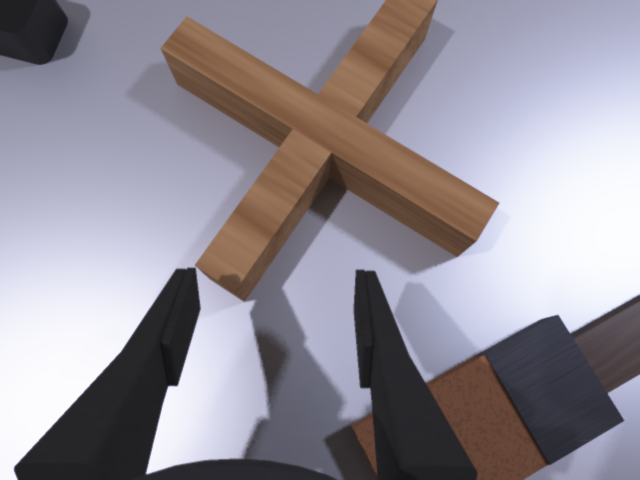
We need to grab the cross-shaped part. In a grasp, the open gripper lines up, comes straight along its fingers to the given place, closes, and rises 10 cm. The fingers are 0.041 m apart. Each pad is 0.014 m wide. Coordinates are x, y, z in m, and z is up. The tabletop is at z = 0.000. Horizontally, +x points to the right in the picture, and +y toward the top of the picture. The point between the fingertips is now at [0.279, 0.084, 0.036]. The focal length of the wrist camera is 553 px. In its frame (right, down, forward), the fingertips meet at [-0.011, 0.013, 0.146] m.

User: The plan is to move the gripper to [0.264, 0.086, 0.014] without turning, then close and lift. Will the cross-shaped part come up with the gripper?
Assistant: No

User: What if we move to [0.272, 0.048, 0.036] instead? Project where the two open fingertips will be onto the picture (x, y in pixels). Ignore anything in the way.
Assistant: [162, 433] and [328, 435]

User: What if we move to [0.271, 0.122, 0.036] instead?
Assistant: [176, 156] and [323, 158]
